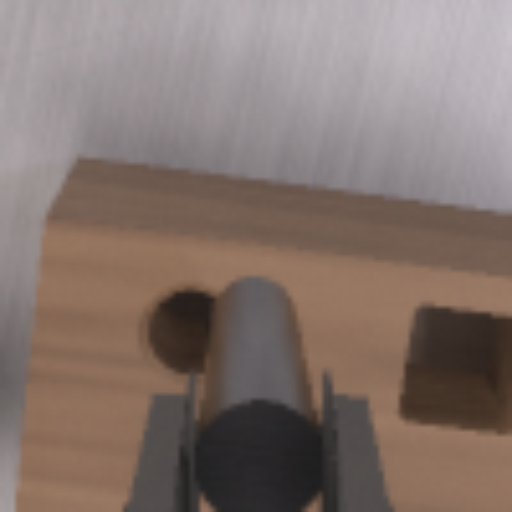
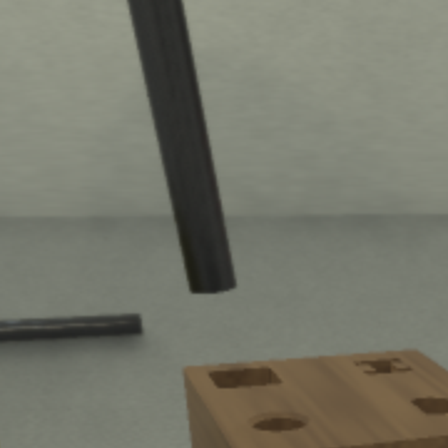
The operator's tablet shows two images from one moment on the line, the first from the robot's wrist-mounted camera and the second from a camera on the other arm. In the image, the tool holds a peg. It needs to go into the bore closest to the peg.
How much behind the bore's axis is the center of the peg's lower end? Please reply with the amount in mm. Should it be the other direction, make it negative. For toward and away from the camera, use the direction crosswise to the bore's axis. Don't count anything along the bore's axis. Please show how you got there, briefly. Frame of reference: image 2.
Image 2: leading end at (213, 288), bore at (278, 421)
Image 1: leading end at (253, 319), bore at (190, 334)
Let g be the gap along the axis, d the offset away from image 2's camera, and s the offset to the right in image 2
s ≈ -11.8 mm
In image 2 it looks 29.1 mm out along the axis: 0.95 g + 0.31 d + 0.01 s = 29.1
In image 1 it looks 7.2 mm across the axis (right is positive): 0.98 d - 0.18 s = 7.2
Solving: g = 29.1 mm, d = 5.2 mm
Answer: 5.2

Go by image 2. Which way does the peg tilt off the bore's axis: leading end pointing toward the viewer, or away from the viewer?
Away

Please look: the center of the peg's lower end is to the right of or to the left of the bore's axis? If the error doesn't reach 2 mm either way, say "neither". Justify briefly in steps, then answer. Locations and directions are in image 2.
Leading end at (213, 288), bore at (278, 421)
Gap along the axis ≈ 29.0 mm
Pushed straight in, it lands at (225, 416)
Its miss has a component of 52.5 px to the left
Scale that way ≈ 4.46 px/mm
Offset = 52.5 / 4.46 = 11.8 mm
Answer: Left
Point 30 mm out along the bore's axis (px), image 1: (182, 399)
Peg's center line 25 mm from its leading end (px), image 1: (255, 352)
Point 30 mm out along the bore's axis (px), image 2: (269, 287)
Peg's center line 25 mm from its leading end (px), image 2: (188, 164)
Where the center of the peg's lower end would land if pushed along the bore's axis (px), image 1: (253, 265)

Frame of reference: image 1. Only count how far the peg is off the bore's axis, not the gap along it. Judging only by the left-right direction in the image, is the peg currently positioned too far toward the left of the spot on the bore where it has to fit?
No

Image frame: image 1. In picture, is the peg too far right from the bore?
Yes
